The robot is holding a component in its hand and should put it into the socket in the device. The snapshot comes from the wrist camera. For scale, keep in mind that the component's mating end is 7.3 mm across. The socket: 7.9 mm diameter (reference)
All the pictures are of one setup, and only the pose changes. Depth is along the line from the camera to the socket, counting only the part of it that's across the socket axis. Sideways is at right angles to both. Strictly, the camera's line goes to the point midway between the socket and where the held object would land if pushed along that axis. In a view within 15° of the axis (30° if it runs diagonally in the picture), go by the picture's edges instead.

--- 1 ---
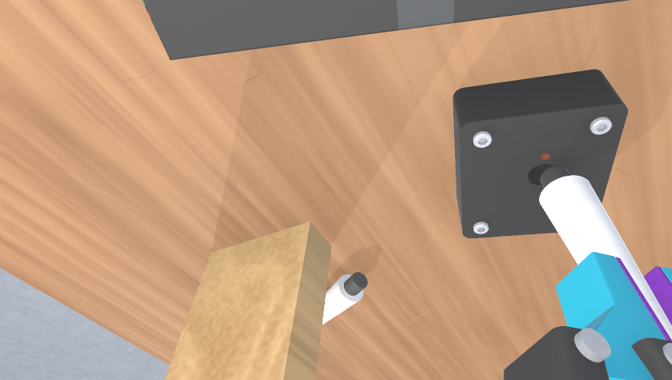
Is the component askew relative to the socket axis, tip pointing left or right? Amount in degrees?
6° left
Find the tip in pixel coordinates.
[553, 175]
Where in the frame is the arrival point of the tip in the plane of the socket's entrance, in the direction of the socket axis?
[553, 174]

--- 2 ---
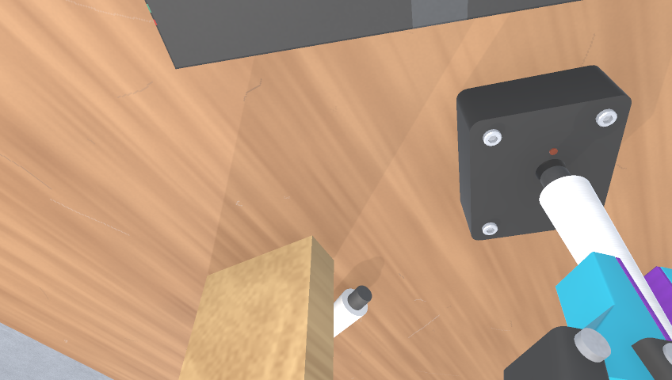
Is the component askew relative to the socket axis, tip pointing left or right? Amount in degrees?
0°
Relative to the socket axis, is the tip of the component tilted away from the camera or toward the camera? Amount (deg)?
0°
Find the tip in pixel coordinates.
[553, 175]
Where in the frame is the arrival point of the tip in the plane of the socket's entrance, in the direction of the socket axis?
[550, 170]

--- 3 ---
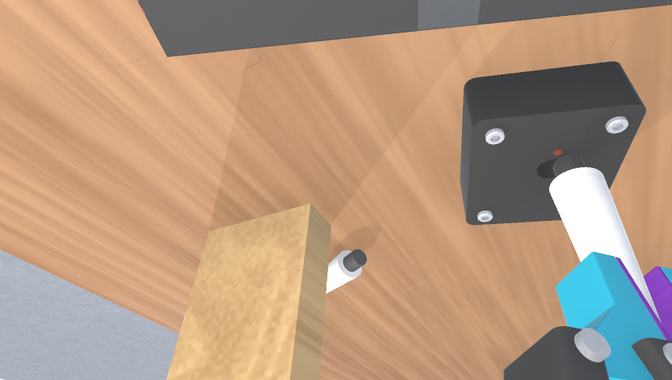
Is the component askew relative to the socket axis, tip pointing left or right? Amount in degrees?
2° left
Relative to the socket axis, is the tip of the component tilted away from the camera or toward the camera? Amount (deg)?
2° away
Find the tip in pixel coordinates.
[567, 163]
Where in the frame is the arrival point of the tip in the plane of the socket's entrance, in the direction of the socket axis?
[567, 162]

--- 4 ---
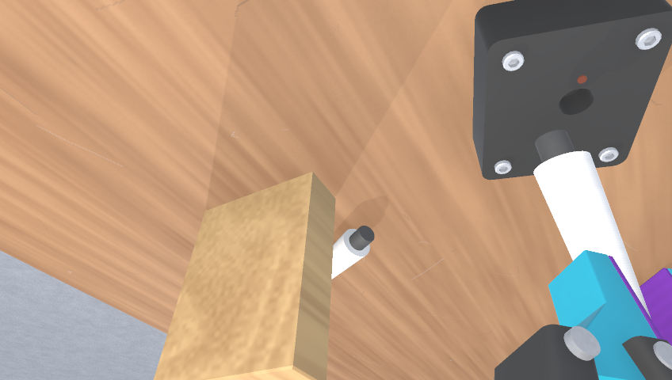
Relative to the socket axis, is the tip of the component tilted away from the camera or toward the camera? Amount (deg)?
21° toward
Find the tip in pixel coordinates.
[550, 137]
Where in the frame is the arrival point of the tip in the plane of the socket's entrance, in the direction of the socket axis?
[541, 116]

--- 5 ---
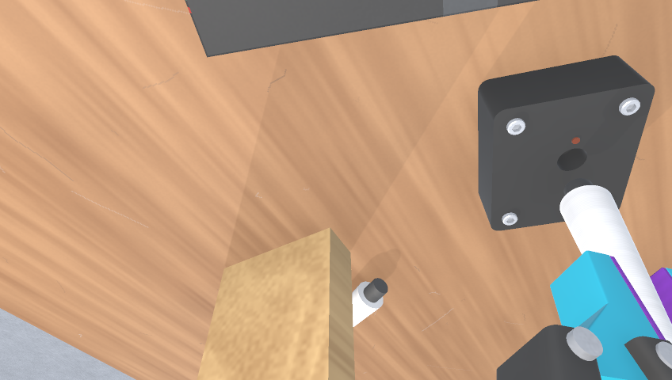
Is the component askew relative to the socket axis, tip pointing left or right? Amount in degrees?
4° right
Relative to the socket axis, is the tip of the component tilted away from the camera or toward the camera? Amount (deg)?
11° away
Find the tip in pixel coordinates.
[578, 188]
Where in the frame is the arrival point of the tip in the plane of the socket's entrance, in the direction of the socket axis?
[569, 174]

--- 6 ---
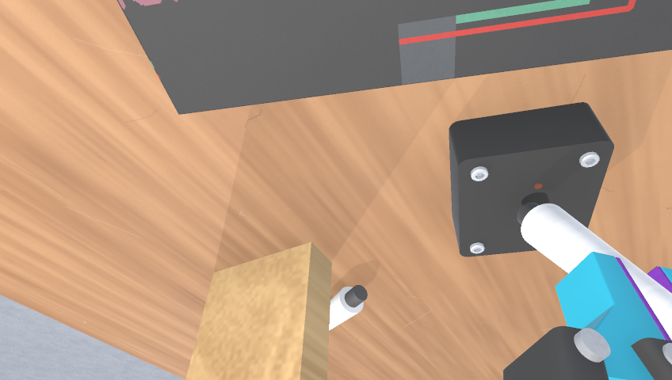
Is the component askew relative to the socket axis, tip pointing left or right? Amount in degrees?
20° left
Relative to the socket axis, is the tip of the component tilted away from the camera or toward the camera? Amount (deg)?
19° away
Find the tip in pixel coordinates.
[528, 213]
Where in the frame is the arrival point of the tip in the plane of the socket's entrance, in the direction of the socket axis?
[524, 203]

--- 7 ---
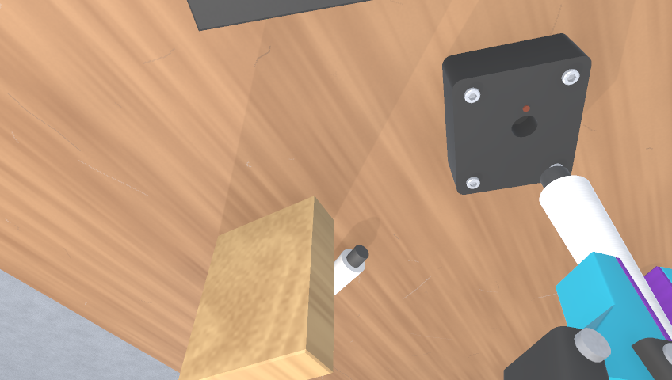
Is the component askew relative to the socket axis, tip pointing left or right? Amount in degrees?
0°
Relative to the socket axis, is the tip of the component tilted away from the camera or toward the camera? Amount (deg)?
0°
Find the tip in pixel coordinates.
[553, 175]
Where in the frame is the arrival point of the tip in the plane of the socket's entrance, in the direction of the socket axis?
[524, 126]

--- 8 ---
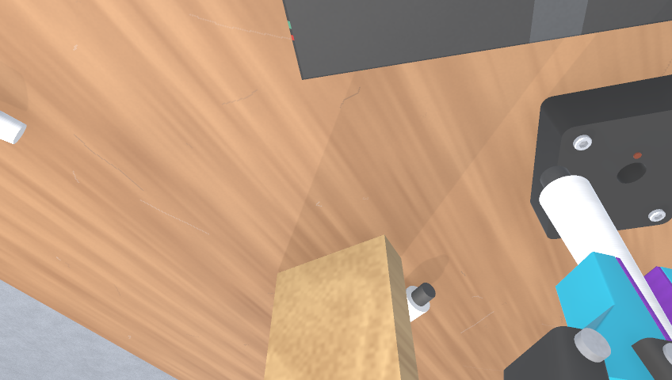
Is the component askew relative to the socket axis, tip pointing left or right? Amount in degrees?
0°
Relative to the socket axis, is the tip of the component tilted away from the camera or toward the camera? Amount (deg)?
0°
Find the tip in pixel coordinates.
[553, 175]
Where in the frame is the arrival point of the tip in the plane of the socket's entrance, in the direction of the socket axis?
[543, 158]
